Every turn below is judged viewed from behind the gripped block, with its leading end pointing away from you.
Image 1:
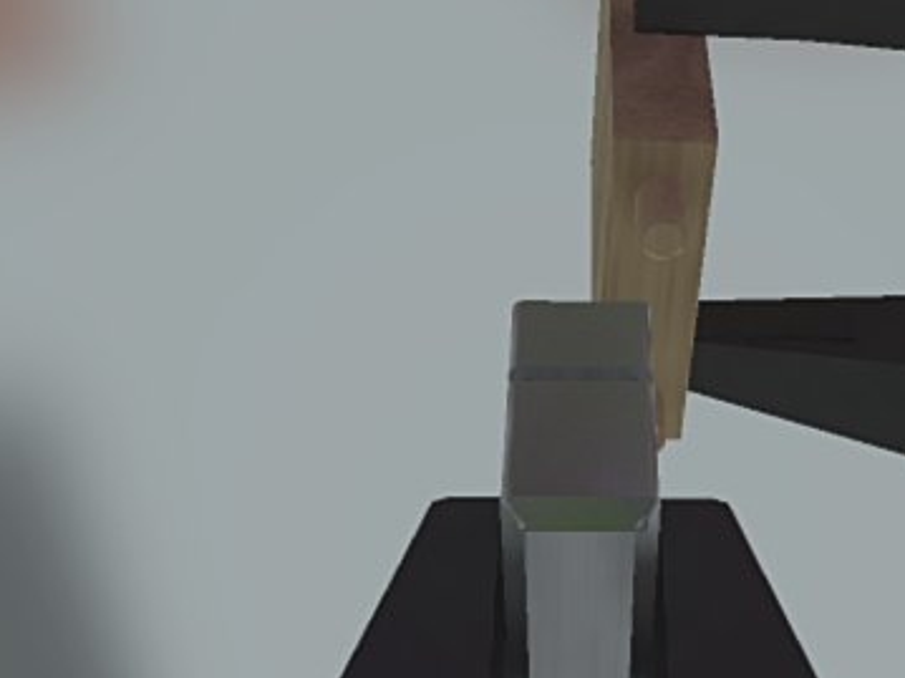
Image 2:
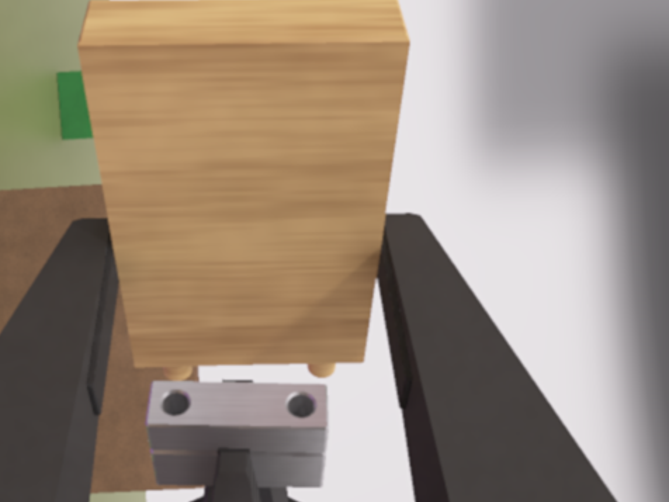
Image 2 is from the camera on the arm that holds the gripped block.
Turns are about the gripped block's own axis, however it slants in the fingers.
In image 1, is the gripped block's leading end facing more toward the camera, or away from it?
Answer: Toward
